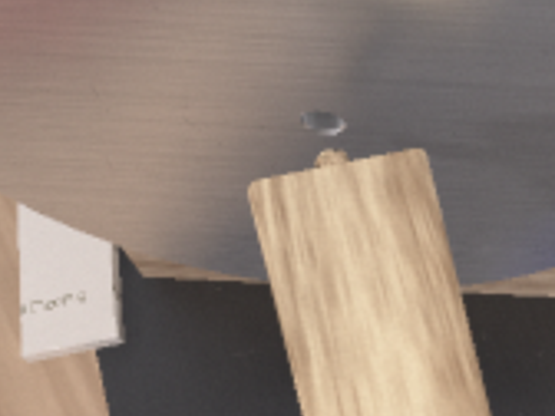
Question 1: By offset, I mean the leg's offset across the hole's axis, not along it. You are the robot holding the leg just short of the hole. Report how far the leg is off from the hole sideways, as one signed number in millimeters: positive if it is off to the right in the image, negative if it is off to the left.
+2.6 mm
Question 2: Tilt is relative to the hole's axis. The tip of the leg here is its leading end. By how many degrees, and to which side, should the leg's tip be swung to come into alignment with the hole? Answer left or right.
13 degrees, right
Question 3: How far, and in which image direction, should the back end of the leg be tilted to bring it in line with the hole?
13° to the left
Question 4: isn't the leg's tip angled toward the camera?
no
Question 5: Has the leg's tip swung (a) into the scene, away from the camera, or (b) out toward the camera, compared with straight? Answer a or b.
a
